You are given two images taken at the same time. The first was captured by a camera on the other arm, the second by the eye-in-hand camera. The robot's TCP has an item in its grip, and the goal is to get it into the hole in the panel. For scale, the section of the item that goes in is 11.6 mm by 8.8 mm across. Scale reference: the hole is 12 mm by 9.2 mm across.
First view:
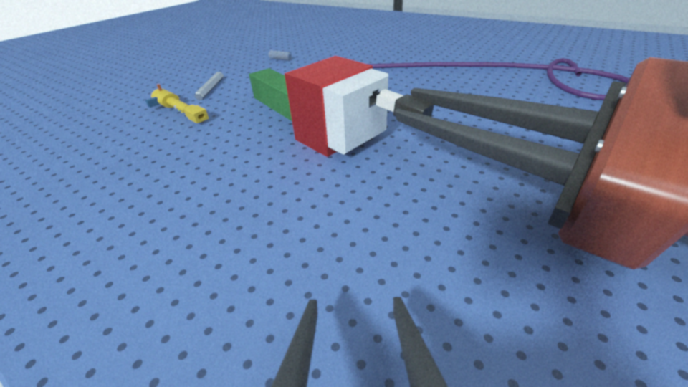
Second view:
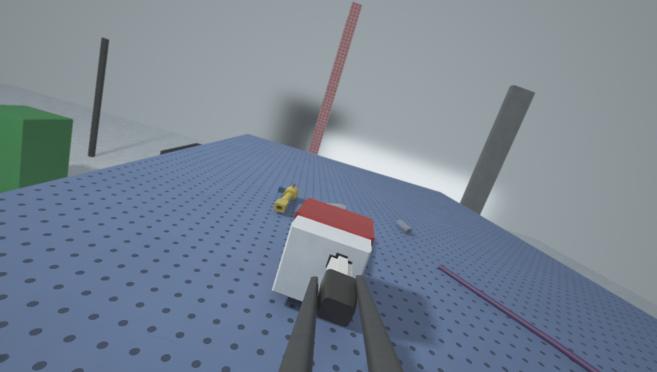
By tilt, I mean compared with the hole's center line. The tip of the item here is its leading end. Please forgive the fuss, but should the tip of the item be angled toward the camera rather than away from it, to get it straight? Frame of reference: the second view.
No
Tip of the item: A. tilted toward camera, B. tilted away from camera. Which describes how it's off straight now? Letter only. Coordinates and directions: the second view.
A
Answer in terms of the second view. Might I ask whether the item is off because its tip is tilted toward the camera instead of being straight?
Yes
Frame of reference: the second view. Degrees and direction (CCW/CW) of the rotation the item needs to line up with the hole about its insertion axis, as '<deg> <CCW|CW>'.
5 CCW
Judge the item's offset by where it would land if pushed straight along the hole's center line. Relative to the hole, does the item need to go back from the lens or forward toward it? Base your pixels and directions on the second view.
Back from the lens, 2 mm.
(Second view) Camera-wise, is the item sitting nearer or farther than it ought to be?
nearer
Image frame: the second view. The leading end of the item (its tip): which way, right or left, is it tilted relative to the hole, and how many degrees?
Left, 3°
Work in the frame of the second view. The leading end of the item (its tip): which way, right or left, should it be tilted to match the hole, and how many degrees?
Right, 3°
